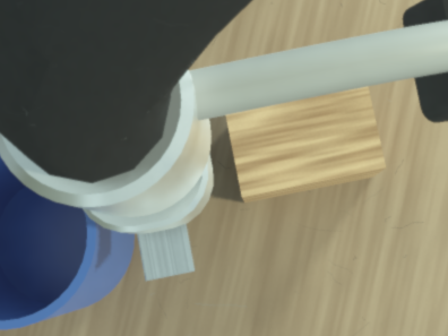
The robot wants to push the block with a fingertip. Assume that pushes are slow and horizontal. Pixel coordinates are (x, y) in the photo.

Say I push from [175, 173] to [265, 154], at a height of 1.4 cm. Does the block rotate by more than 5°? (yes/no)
no
